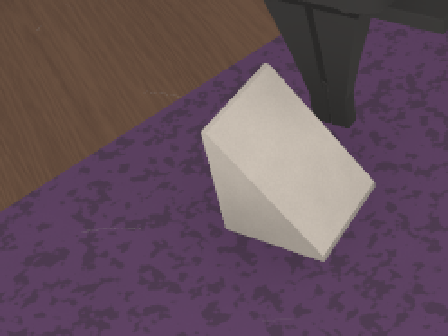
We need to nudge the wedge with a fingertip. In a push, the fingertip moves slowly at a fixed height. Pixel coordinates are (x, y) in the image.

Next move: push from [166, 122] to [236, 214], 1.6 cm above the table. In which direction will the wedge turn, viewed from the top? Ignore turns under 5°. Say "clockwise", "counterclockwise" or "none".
counterclockwise
